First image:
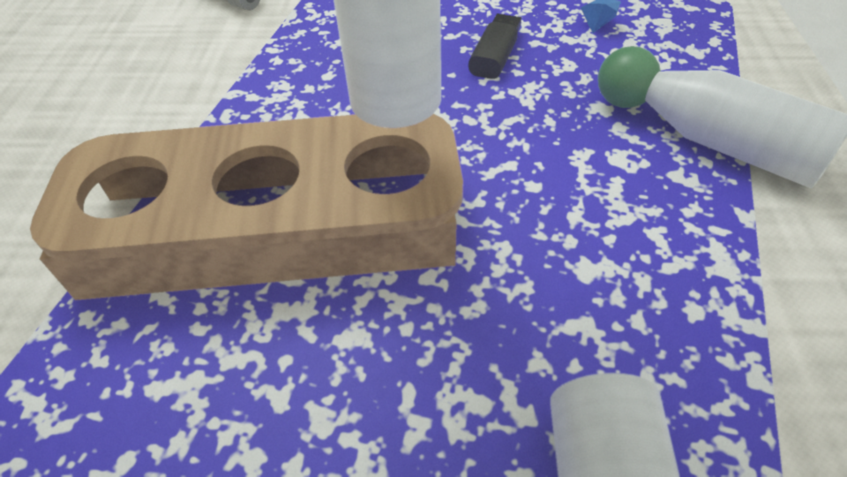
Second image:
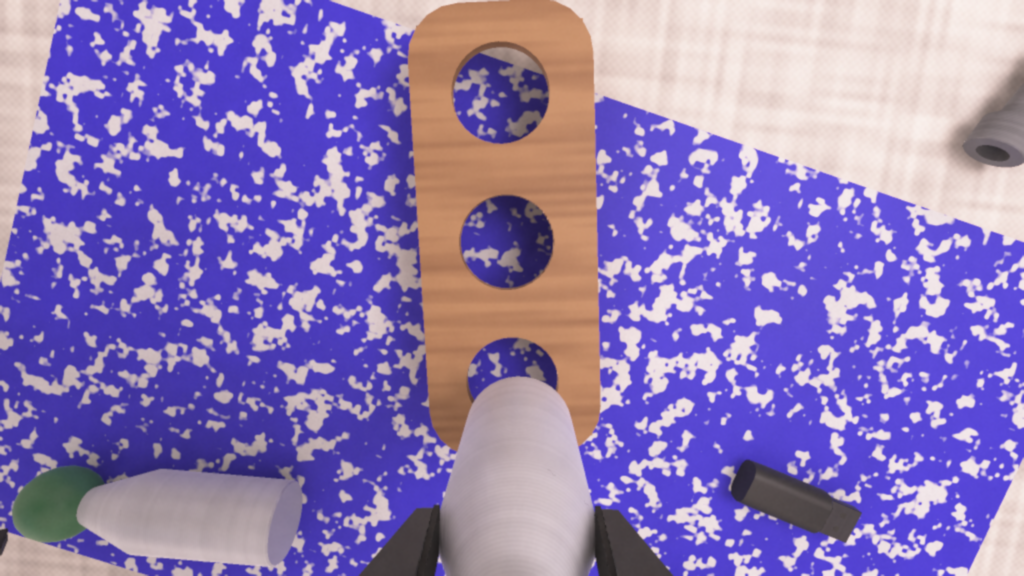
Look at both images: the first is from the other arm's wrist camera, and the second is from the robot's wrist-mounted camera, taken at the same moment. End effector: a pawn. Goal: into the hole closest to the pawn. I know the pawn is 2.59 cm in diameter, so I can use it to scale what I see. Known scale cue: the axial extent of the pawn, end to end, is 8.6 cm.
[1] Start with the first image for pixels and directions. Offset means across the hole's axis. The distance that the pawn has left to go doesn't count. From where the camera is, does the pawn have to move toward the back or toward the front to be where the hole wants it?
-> front
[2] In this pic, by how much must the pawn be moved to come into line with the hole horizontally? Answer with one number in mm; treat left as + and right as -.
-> +4.3 mm
